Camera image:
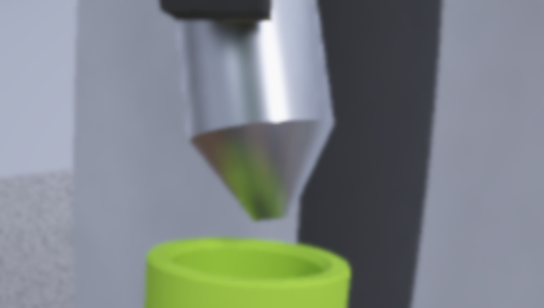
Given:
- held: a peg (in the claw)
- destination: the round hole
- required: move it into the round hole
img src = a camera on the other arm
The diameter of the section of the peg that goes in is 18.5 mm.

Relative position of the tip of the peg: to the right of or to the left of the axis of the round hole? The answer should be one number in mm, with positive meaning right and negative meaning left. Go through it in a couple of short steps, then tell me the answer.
Leading end at (270, 219), round hole at (248, 257)
Gap along the axis ≈ 4.6 mm
Pushed straight in, it lands at (268, 255)
Its miss has a component of 19.8 px right
Scale that way ≈ 7.89 px/mm
Offset = 19.8 / 7.89 = 2.5 mm
So: 2.5

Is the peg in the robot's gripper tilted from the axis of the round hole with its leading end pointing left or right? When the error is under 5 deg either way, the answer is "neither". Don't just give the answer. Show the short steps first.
Leading end at (270, 219)
20 mm back along its center line: (252, 65)
If it were straight, that would be at (281, 60)
The difference has a component of 28.9 px left
At about 7.91 px/mm, that's 28.9 / 7.91 = 3.7 mm
Its back end leans asin(3.7 / 20) = 11° that way, so its leading end points right
So: Right

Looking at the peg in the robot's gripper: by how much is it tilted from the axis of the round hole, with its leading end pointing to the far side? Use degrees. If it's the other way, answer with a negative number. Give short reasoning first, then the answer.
If it were straight, the peg would be seen about 81° from end-on
It's seen about 90° from end-on
Its back end leans 90 - 81 = 9° to the far side, so its leading end points to the near side
So: -9

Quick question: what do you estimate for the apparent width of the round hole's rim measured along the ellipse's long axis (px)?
153 px

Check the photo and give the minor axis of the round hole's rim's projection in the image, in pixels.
33 px

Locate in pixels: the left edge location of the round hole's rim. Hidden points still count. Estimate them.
(172, 251)

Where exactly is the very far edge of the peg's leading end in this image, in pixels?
(271, 220)

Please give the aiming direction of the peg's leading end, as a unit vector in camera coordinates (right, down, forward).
[0.11, 0.99, 0.01]
